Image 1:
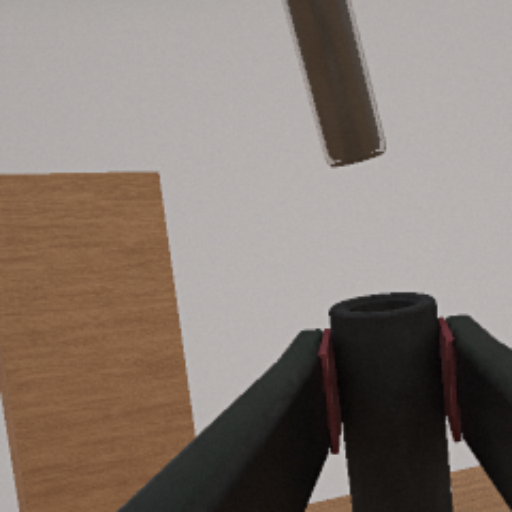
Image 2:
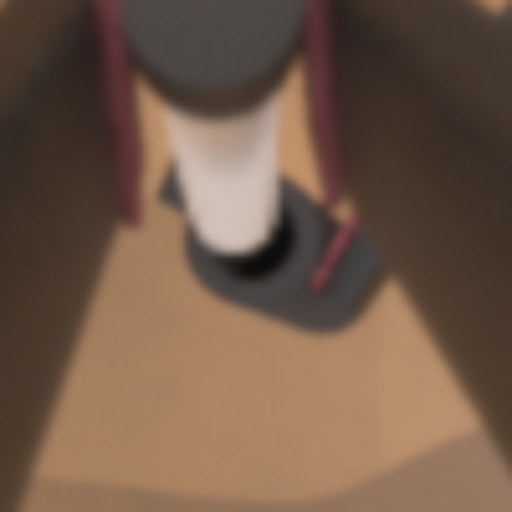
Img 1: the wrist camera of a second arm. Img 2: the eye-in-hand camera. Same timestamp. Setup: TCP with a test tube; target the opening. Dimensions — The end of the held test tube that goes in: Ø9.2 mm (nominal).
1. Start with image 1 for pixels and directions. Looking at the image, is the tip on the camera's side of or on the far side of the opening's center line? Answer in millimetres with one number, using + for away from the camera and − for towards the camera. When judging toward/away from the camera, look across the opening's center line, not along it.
-1
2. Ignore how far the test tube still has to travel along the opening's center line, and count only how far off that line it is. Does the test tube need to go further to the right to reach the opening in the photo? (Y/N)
Y
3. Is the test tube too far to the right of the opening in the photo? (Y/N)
N
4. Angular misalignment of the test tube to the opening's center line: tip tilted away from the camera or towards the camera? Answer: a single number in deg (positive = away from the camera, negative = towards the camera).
+5
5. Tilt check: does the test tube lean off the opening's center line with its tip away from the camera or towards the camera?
away
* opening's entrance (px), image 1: [382, 303]
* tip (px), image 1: [357, 159]
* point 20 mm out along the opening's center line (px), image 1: [369, 170]
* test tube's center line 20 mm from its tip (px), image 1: [319, 12]
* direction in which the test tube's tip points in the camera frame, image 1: [0.24, 0.89, 0.39]
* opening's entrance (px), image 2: [251, 236]
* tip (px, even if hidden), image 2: [233, 210]
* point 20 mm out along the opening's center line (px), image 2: [217, 217]
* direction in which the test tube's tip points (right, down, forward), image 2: [0.01, 0.19, 0.98]
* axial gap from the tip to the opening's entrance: 22 mm
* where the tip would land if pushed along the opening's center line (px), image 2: [268, 232]
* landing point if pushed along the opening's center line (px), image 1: [372, 305]
